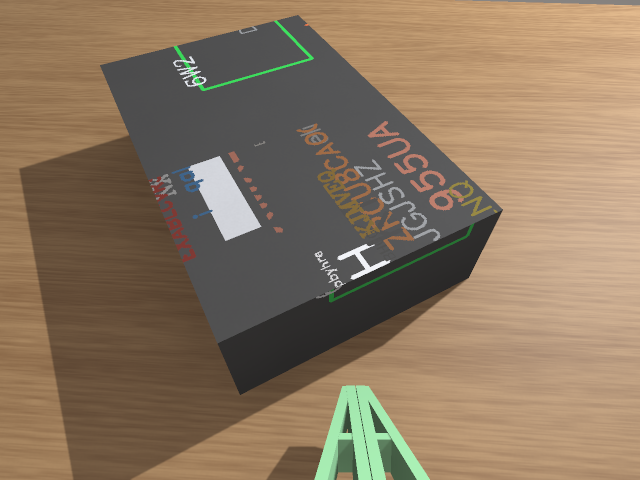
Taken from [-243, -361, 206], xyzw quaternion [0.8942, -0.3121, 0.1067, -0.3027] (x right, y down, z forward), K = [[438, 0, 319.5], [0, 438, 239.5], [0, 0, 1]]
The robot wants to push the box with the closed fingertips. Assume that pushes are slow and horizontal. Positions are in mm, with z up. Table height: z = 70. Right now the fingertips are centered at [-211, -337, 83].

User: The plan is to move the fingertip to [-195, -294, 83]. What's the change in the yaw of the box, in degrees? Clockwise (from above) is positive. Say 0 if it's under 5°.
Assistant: 0
